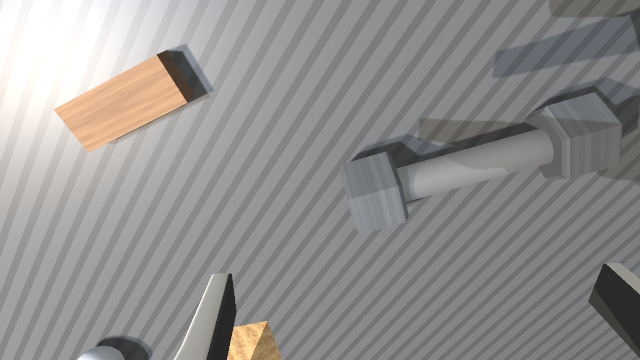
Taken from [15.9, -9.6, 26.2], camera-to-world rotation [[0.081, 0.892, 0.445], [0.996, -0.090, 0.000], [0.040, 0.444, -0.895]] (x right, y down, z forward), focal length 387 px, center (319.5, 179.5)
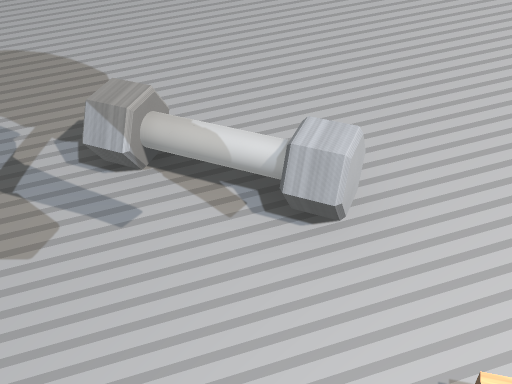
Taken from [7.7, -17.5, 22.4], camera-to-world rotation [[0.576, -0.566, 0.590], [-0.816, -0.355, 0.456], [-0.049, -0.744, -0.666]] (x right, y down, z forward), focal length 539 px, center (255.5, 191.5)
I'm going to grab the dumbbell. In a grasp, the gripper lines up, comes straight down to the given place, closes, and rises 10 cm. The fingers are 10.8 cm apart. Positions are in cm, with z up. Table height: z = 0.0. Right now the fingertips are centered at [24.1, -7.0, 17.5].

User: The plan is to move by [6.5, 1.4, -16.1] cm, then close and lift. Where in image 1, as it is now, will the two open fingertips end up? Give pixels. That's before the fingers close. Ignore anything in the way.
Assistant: [302, 205] and [447, 202]

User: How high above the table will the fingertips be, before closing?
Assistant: 1.3 cm

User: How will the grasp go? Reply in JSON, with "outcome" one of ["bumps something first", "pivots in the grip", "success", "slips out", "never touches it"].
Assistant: {"outcome": "pivots in the grip"}
